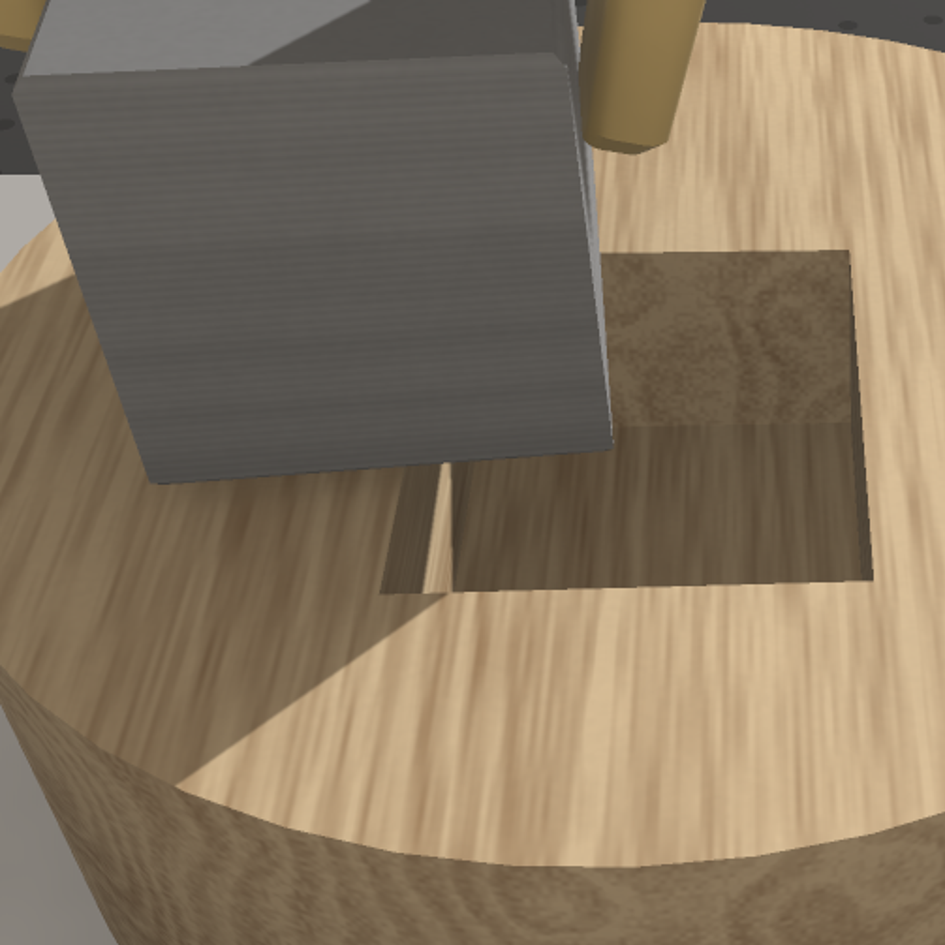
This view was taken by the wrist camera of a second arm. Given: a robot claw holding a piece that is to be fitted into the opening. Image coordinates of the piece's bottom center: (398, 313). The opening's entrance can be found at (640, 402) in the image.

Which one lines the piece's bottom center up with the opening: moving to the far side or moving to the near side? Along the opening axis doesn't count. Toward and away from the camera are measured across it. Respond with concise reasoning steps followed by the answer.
Bottom at (398, 313), opening at (640, 402)
Gap along the axis ≈ 1.7 mm
Pushed straight in, it lands at (402, 331)
Its miss has a component of 98.5 px to the far side
Scale that way ≈ 7.43 px/mm
Offset = 98.5 / 7.43 = 13.3 mm
Final answer: near side

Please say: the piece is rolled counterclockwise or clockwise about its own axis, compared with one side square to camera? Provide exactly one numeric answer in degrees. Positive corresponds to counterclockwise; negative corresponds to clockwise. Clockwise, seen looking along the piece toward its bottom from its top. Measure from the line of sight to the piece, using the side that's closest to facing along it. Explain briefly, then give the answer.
Across its bottom, its midline runs from (195, 326) to (594, 300)
Square to the camera, that would run from (194, 343) to (591, 285)
So it's rolled about 9° clockwise
Final answer: -9

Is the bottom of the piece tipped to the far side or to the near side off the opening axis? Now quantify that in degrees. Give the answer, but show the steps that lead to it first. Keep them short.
Bottom at (398, 313)
20 mm back along its center line: (347, 74)
If it were straight, that would be at (347, 74)
The difference has a component of 0.0 px to the near side
At about 6.6 px/mm, that's 0.0 / 6.6 = 0.0 mm
Its top leans asin(0.0 / 20) = 0° that way
Final answer: 0 deg

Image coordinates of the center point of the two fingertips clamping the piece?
(337, 59)

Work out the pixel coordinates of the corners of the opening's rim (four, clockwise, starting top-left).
(447, 254), (849, 249), (873, 581), (378, 594)
